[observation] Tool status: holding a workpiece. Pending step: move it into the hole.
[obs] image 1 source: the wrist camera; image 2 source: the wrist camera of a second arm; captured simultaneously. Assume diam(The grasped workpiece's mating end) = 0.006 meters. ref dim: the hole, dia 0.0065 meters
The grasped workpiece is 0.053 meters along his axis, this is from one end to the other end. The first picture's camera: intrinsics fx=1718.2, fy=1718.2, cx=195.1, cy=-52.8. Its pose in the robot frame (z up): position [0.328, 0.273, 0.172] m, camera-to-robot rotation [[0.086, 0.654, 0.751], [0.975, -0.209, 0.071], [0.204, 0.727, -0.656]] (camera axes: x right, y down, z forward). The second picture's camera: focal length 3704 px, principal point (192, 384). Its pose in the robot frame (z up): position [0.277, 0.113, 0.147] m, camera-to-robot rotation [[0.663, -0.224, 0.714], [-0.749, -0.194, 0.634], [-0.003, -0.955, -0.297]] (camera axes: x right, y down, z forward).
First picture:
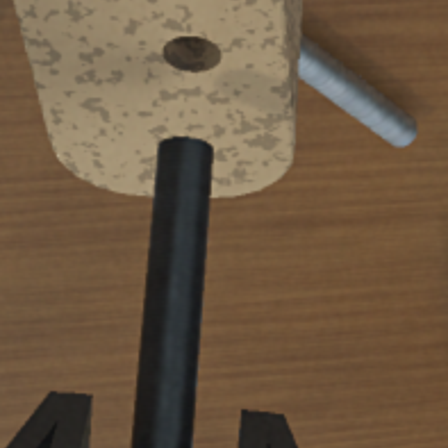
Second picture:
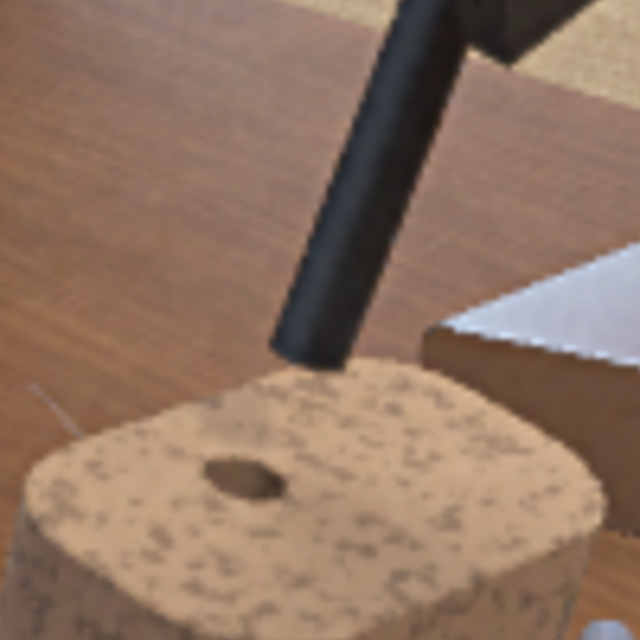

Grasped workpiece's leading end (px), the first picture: (185, 148)
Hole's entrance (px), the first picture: (191, 54)
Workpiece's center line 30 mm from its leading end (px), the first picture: (163, 431)
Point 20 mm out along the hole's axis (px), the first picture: (175, 212)
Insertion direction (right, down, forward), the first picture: [0.08, -0.76, 0.65]
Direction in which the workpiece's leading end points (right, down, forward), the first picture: [0.07, -0.86, 0.50]
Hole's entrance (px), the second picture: (244, 478)
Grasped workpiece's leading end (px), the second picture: (307, 356)
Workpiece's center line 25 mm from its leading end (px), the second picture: (425, 48)
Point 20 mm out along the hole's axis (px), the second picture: (304, 243)
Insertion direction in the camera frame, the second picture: [-0.21, 0.86, 0.46]
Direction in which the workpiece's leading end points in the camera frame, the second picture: [-0.33, 0.88, 0.33]
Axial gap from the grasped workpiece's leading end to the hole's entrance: 9.7 mm
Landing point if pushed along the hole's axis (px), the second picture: (278, 467)
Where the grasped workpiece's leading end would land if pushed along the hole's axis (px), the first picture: (193, 75)
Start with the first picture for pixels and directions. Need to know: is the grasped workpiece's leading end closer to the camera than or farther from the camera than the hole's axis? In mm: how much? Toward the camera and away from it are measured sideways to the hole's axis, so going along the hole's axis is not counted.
Farther, 3.7 mm
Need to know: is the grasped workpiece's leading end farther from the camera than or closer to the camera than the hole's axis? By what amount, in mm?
Farther, 3.7 mm
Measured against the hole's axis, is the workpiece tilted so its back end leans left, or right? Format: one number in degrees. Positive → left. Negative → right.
-1
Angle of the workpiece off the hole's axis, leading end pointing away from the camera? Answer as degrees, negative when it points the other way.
-10
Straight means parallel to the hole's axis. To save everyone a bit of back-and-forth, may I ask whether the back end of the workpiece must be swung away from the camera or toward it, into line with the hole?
Toward
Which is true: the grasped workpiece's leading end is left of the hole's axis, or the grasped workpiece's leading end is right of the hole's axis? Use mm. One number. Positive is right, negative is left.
0.4
